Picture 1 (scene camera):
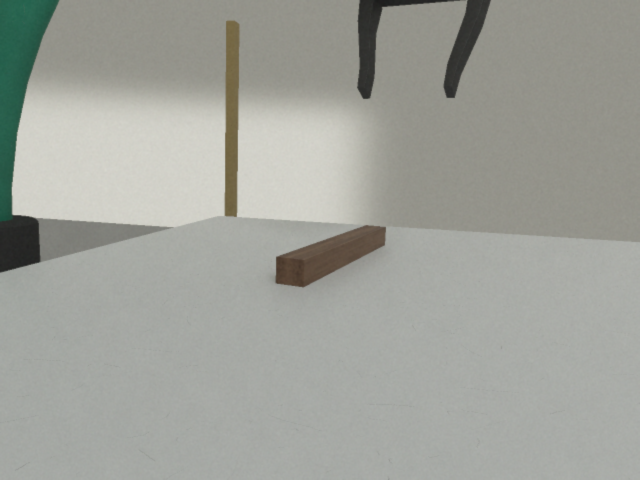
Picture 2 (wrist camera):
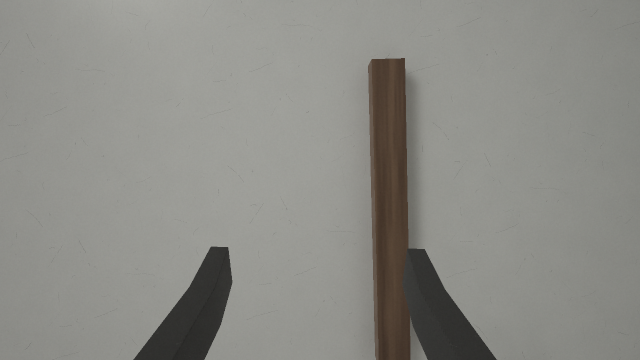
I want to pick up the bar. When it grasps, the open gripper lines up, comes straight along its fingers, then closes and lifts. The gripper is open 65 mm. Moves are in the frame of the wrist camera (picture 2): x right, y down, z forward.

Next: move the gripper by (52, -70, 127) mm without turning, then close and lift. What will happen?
It's held firmly, and lifts cleanly.

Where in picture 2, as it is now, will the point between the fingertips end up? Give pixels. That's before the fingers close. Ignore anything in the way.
(394, 124)

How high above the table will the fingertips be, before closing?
14 mm

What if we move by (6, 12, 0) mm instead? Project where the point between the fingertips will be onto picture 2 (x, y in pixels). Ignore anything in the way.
(334, 298)

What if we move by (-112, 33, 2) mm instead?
(20, 352)
